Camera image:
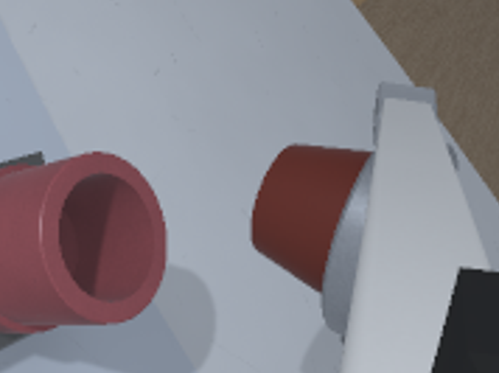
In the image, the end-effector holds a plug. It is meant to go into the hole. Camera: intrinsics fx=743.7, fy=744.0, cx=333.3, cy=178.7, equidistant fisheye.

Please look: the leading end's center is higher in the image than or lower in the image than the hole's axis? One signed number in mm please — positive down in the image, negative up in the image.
-2.8
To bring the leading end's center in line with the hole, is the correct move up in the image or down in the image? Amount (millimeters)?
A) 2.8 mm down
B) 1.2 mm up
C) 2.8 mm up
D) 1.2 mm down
A
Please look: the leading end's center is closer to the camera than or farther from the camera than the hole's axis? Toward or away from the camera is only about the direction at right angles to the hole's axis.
Farther
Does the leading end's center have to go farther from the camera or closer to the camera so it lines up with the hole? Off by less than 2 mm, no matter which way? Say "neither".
Closer
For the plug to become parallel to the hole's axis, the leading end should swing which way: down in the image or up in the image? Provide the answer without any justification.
Down
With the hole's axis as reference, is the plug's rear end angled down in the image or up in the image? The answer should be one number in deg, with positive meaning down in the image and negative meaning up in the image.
+27
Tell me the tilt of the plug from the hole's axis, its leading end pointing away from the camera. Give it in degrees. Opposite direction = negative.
-10
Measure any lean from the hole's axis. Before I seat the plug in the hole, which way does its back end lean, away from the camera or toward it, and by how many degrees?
Away from the camera, by 10 degrees.
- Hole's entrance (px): [109, 237]
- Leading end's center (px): [280, 198]
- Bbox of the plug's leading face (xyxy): [250, 143, 306, 252]
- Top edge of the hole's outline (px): [99, 173]
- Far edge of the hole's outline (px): [153, 230]
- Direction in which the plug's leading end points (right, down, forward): [-0.90, -0.31, 0.32]
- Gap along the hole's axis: 45.1 mm
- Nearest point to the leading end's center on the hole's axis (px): [258, 215]
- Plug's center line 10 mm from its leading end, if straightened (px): [319, 192]
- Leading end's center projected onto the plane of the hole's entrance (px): [132, 222]
